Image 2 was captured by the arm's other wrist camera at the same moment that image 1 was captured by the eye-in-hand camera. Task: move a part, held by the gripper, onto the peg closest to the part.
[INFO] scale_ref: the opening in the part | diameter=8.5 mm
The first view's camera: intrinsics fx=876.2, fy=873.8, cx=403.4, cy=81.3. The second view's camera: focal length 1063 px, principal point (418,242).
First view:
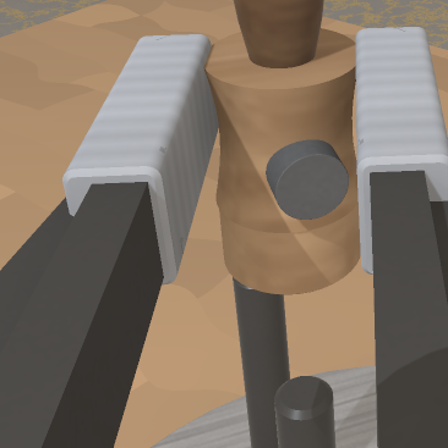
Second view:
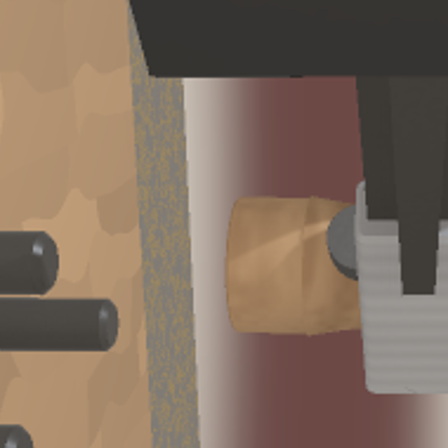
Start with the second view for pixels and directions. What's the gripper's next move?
It's lined up and straight, so guide it straight on.
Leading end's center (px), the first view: (293,252)
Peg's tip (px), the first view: (303,392)
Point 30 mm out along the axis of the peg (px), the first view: (290,205)
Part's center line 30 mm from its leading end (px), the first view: (280,24)
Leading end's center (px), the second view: (238,264)
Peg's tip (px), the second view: (50,263)
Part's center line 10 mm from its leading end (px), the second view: (319,266)
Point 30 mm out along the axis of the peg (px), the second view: (293,265)
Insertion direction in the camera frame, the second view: [-1.00, -0.01, 0.00]
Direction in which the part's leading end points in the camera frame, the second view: [-1.00, -0.02, 0.01]
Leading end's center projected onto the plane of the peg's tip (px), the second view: (50,263)
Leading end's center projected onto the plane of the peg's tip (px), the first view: (303,392)
